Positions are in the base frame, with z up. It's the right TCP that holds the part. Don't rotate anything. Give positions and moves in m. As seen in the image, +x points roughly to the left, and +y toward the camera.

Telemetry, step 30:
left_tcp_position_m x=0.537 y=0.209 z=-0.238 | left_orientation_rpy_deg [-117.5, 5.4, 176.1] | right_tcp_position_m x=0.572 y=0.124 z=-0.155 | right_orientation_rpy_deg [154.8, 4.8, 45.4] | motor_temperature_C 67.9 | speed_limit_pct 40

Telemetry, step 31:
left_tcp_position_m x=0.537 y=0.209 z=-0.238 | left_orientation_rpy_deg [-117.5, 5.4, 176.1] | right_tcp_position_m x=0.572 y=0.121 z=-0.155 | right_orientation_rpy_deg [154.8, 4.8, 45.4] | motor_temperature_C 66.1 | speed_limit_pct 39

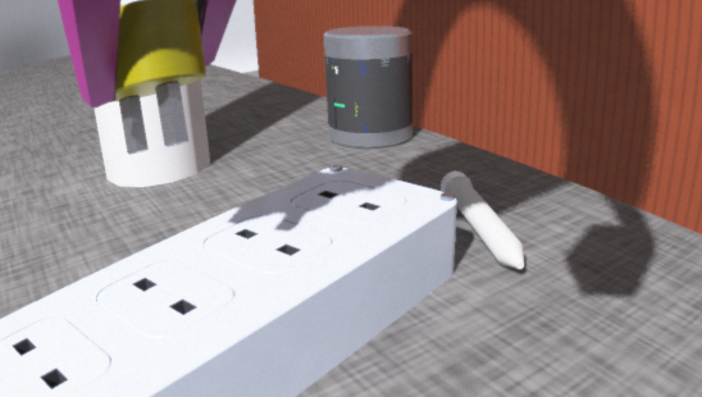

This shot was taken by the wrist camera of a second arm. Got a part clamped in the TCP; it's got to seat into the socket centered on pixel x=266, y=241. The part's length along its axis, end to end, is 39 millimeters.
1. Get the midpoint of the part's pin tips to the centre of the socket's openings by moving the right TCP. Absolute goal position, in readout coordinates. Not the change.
x=0.545 y=0.091 z=-0.202
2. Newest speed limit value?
39%
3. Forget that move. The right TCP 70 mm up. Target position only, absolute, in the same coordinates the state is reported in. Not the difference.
x=0.572 y=0.121 z=-0.085
